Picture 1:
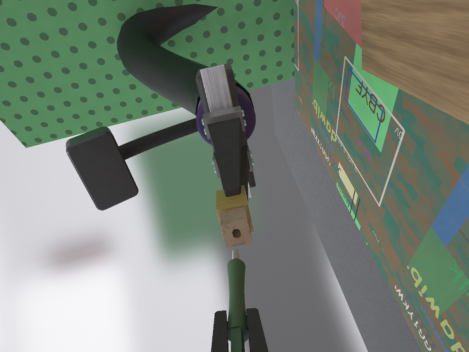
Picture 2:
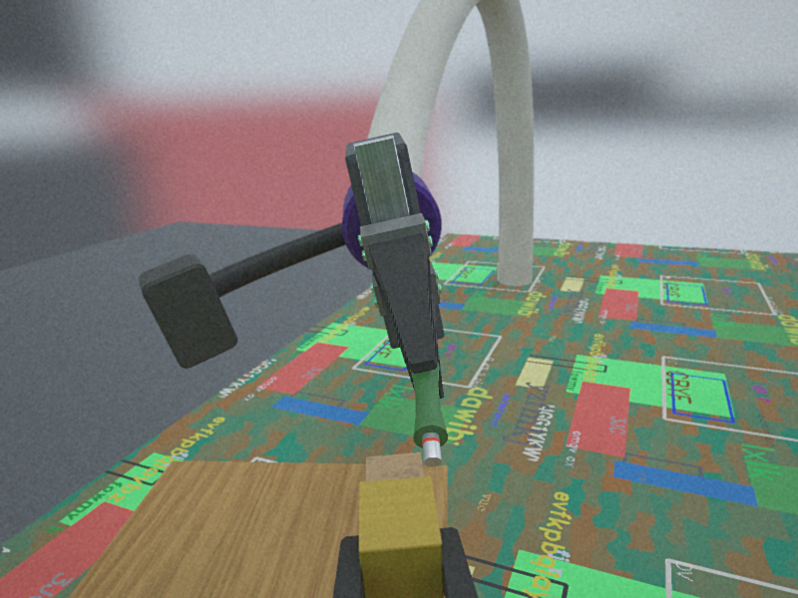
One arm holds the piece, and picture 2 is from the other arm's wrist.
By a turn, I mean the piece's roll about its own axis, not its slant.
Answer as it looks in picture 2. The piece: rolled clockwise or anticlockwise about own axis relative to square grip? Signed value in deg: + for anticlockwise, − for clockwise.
-8
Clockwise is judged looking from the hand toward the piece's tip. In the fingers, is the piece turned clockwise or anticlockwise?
Anticlockwise
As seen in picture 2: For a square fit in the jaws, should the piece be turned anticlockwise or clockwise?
Anticlockwise
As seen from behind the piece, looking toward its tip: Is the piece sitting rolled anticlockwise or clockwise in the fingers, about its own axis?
Anticlockwise
